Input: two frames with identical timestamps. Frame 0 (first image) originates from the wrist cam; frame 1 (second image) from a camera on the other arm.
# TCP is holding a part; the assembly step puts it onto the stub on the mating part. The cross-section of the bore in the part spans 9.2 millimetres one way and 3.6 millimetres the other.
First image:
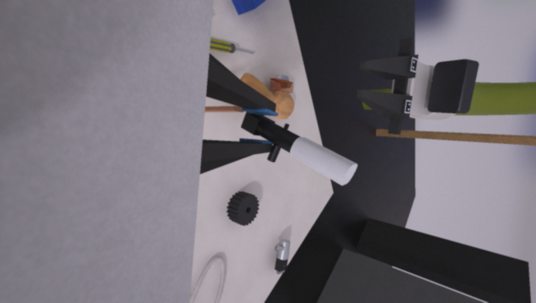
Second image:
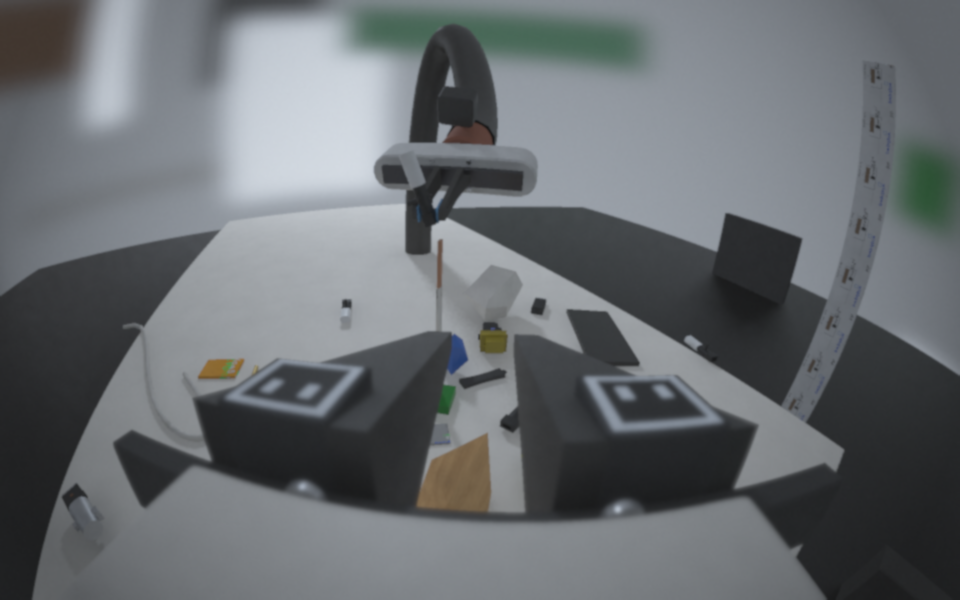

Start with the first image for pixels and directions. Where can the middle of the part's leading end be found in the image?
[251, 120]

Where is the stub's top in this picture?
[239, 109]

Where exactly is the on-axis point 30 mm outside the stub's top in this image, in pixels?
[280, 108]

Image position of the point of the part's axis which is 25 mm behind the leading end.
[288, 140]

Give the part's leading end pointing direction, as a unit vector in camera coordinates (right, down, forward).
[-0.74, -0.45, 0.50]

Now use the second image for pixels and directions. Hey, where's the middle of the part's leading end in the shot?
[432, 223]

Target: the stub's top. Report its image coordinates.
[440, 240]

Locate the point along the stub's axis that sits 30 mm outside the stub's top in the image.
[441, 201]

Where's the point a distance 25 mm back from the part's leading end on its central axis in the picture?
[421, 193]

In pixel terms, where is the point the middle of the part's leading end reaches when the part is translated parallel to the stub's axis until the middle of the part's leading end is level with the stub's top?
[432, 239]

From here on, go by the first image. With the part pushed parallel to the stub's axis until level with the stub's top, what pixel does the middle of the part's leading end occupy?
[236, 120]

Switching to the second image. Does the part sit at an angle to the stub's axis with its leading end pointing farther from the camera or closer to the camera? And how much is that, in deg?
1° farther

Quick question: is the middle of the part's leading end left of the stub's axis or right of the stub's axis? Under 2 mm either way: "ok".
Left

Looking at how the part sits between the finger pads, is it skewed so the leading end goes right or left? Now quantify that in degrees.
21° right

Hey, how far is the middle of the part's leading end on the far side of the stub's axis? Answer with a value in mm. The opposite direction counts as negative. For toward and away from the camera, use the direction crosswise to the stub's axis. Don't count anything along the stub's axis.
+3.2

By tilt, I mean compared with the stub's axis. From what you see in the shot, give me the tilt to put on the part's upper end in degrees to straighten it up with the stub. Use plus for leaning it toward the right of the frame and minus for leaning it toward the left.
22°

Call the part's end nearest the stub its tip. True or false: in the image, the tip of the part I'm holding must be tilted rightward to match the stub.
False

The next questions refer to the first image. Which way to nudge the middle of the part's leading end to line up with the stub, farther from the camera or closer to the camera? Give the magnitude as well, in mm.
2.4 mm farther

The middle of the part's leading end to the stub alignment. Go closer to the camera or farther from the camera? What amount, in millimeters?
2.4 mm farther
